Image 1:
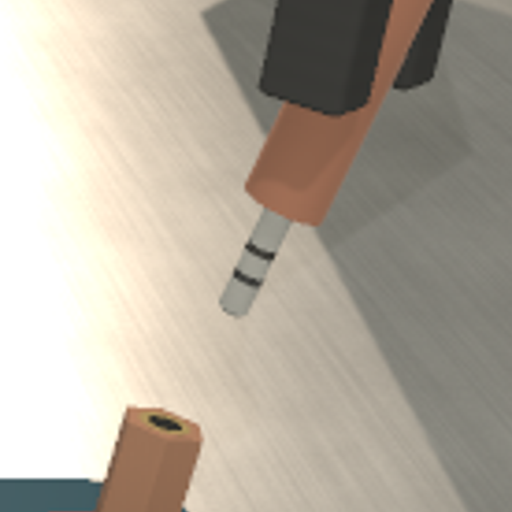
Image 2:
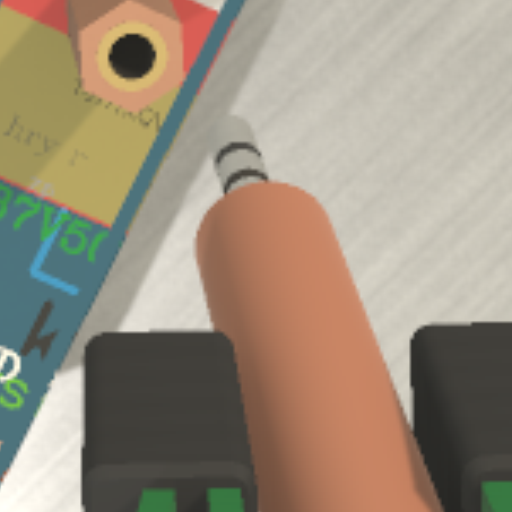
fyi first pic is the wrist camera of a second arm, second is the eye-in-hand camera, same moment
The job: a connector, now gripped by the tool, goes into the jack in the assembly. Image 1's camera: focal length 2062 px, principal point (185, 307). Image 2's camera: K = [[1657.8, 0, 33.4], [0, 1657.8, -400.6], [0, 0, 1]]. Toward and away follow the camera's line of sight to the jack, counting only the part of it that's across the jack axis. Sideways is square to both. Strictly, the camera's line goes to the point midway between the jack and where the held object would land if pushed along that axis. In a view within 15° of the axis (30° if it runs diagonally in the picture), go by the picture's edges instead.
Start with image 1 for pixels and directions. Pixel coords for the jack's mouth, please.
(164, 423)
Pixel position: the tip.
(231, 311)
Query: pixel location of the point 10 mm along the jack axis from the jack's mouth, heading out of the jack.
(189, 341)
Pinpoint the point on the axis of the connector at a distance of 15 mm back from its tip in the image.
(287, 195)
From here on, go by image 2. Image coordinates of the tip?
(228, 131)
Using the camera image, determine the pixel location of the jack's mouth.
(132, 56)
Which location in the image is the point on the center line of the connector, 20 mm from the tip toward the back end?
(282, 300)
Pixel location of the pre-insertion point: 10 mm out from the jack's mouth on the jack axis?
(148, 101)
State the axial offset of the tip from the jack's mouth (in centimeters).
1.34
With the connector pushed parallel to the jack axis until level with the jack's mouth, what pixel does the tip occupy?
(199, 68)
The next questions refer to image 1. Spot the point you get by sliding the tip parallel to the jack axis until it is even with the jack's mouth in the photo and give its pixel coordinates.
(197, 419)
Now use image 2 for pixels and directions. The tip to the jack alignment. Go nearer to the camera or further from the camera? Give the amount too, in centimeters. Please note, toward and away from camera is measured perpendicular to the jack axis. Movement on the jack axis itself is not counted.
0.33 cm nearer
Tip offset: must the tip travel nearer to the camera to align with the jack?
yes
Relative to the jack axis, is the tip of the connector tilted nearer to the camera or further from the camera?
nearer
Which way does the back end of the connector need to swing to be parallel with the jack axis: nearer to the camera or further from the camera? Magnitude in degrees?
8° nearer
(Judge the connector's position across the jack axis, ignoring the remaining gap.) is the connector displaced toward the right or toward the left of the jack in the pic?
toward the right
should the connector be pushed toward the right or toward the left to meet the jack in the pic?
toward the left
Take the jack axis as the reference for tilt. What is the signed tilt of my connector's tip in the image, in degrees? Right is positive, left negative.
4°
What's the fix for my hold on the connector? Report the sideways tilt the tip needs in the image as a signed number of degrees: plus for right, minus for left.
-4°
